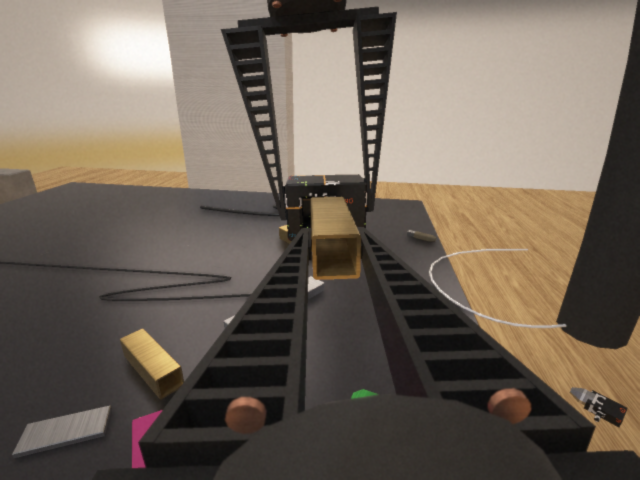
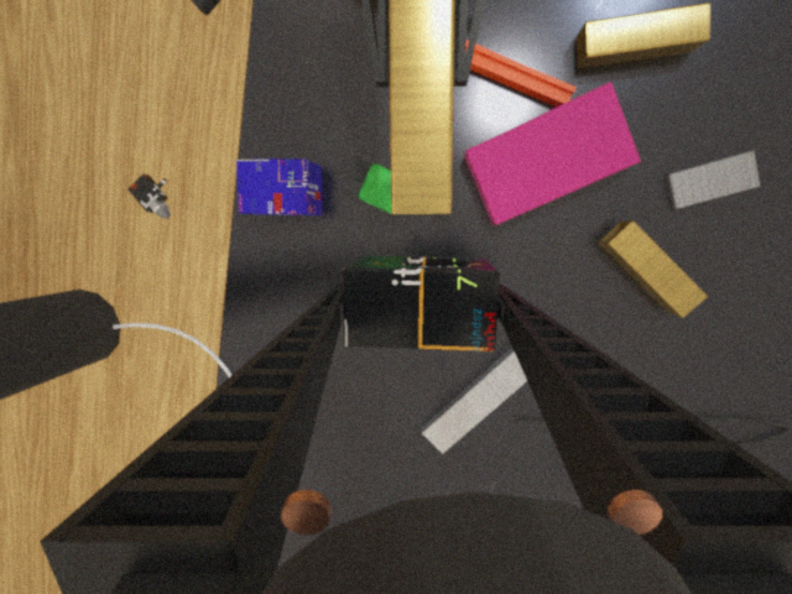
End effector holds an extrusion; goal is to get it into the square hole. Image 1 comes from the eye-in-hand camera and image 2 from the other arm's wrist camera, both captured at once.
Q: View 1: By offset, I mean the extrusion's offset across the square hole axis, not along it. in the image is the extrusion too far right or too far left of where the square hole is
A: too far right

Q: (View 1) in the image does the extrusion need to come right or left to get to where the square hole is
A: left

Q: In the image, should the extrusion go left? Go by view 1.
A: Yes

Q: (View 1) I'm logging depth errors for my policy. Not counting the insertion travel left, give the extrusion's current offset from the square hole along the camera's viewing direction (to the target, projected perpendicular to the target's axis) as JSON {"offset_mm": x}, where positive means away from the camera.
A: {"offset_mm": -5.8}
